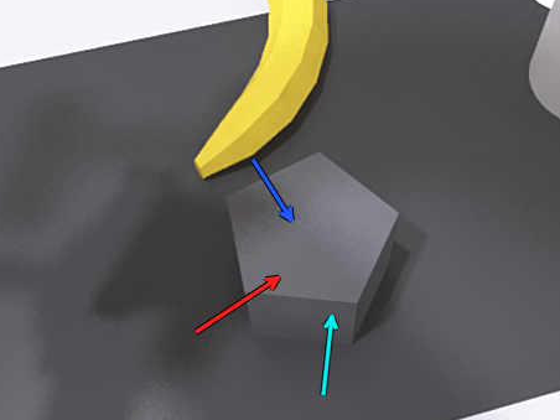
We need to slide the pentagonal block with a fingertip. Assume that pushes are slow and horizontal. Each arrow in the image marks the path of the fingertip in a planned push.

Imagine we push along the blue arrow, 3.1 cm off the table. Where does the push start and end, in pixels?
From [253, 160] to [291, 219]

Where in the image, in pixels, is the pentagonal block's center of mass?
[309, 255]

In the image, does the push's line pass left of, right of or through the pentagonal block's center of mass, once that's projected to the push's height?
Through it

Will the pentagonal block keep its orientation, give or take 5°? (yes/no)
yes
